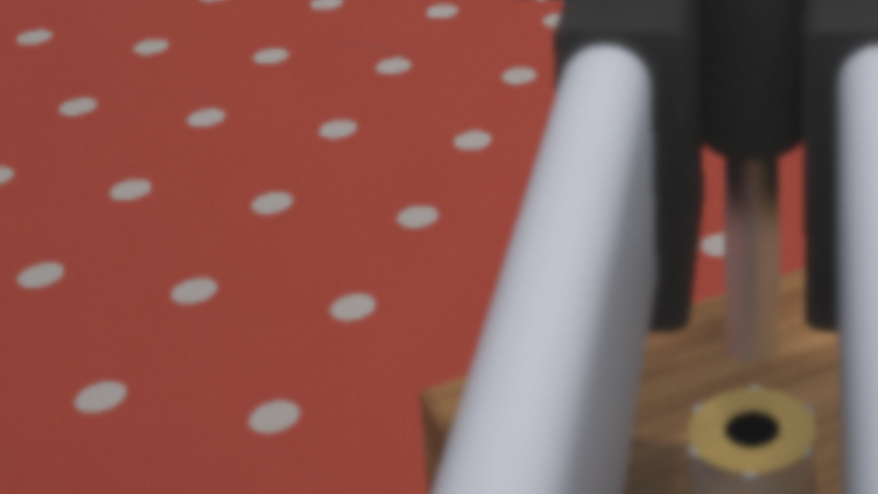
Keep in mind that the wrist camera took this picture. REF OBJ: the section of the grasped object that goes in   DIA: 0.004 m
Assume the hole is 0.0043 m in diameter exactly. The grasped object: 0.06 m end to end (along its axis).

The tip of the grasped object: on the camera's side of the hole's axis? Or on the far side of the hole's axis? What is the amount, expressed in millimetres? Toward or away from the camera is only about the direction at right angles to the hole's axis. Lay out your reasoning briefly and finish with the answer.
Leading end at x=752, y=352, hole at x=752, y=429
Gap along the axis ≈ 6.7 mm
Pushed straight in, it lands at x=752, y=428
Its miss has a component of 0.7 px away from the camera
Scale that way ≈ 8.72 px/mm
Offset = 0.7 / 8.72 = 0.1 mm
Answer: far side, 0.1 mm
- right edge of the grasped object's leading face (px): x=770, y=352
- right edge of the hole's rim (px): x=780, y=429
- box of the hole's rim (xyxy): [723, 411, 780, 448]
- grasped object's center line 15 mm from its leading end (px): x=752, y=172
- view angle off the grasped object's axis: 55°
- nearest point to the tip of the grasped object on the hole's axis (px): x=751, y=353
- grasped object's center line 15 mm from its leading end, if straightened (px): x=750, y=172
